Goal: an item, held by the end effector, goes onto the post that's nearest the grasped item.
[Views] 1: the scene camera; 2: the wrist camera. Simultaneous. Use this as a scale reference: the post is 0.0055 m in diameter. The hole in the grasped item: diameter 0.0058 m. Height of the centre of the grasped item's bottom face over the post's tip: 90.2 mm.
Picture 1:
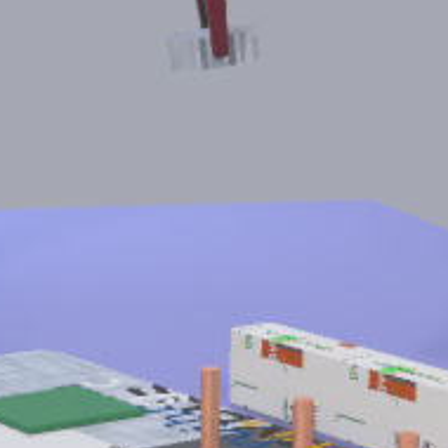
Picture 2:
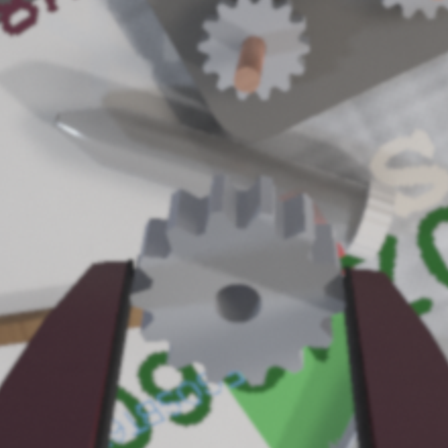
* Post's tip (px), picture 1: (210, 368)
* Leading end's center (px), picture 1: (216, 63)
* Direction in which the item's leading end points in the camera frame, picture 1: [0.13, 0.98, 0.14]
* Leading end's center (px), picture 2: (239, 262)
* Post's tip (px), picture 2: (246, 80)
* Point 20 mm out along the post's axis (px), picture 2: (241, 107)
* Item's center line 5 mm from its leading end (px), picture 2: (238, 284)
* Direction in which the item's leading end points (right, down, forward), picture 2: [-0.05, -0.62, 0.79]
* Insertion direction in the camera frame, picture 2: [-0.02, -0.50, 0.87]
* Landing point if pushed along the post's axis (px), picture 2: (264, 81)
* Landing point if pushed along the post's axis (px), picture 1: (211, 371)
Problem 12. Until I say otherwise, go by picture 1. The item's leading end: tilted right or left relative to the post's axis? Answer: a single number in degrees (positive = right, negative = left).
8
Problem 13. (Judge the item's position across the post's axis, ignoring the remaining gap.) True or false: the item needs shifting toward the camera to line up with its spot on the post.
False
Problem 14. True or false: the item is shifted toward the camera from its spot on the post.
True
